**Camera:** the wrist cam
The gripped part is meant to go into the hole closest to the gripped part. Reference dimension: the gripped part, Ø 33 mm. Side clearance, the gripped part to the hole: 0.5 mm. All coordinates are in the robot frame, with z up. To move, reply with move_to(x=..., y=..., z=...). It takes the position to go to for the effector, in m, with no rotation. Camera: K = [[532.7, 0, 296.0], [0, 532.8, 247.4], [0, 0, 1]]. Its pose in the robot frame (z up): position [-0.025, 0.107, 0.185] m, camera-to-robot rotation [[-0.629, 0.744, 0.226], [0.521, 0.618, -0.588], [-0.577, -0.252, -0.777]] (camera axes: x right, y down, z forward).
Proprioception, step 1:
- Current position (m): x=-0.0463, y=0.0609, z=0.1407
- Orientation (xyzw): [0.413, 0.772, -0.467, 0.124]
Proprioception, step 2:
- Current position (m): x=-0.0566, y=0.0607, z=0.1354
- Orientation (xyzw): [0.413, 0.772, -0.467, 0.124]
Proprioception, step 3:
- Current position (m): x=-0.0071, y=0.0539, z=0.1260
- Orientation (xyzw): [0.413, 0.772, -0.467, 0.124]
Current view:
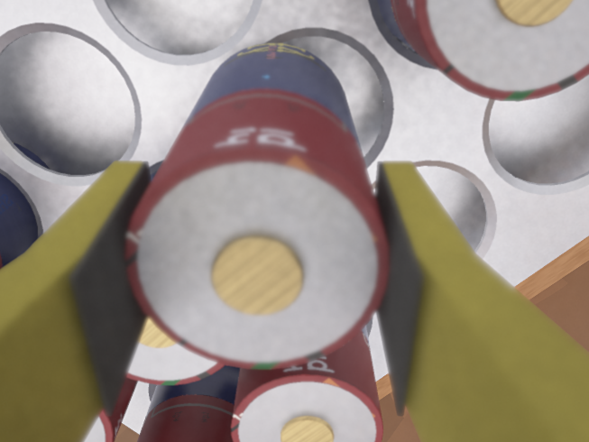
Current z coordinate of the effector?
0.1260

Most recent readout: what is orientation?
[0.413, 0.772, -0.467, 0.124]

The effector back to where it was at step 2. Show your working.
Now at x=-0.0071, y=0.0539, z=0.1260
Move by x=-0.0495, y=0.0068, z=0.0094
x: -0.0071 - 0.0495 = -0.0566
y: 0.0539 + 0.0068 = 0.0607
z: 0.1260 + 0.0094 = 0.1354
Answer: move_to(x=-0.0566, y=0.0607, z=0.1354)
